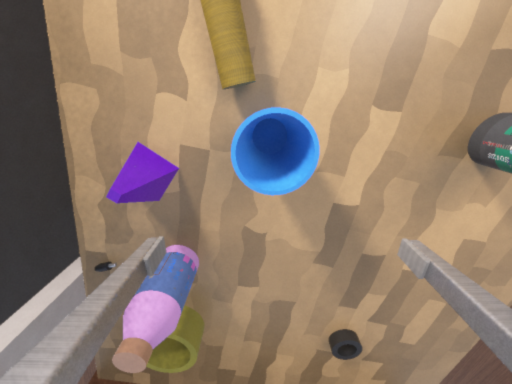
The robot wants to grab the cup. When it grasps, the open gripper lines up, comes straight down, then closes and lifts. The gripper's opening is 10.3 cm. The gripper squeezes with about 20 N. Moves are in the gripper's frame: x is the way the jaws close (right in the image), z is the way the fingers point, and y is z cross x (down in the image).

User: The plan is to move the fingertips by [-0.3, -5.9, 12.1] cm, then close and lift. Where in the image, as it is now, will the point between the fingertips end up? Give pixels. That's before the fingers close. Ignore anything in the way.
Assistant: [268, 100]

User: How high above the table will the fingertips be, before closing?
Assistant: 5.2 cm

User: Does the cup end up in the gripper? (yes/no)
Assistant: no
